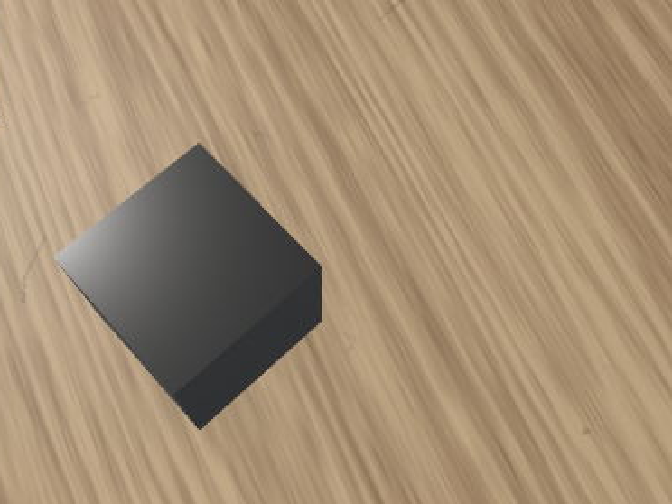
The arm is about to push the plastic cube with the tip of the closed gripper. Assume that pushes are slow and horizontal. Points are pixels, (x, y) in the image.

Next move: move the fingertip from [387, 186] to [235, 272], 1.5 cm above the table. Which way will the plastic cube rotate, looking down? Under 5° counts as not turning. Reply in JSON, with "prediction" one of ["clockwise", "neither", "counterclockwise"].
{"prediction": "neither"}
